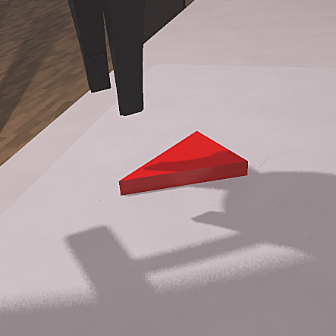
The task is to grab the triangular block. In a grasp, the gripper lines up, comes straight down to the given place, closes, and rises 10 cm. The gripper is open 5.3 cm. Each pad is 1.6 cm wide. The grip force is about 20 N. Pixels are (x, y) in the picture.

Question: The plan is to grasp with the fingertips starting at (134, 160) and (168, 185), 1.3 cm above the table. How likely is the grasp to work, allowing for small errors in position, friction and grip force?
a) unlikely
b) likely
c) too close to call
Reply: c
